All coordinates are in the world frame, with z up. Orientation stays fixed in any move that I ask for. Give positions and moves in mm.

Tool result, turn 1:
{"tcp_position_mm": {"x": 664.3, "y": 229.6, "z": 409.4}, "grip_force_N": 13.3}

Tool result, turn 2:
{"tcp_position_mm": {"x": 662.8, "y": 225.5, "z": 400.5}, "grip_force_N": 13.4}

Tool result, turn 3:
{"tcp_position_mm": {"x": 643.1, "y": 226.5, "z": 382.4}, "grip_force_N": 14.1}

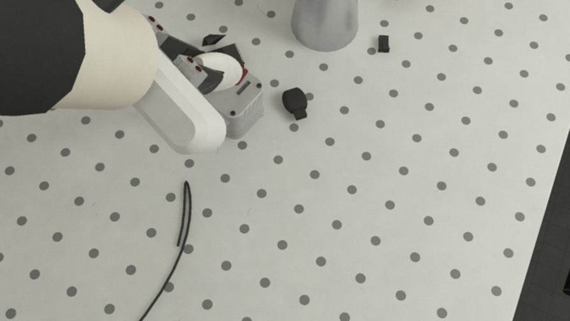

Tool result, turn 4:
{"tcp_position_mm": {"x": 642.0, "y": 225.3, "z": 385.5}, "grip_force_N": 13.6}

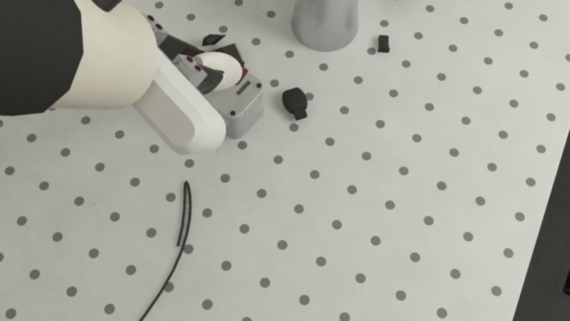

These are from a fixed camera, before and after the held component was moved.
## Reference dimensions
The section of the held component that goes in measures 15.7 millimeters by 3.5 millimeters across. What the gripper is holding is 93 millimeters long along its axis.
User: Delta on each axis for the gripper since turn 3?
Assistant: {"x": -1.1, "y": -1.2, "z": 3.1}
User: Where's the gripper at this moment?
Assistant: {"x": 642.0, "y": 225.3, "z": 385.5}
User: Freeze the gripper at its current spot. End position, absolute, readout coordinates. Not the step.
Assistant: {"x": 642.0, "y": 225.3, "z": 385.5}
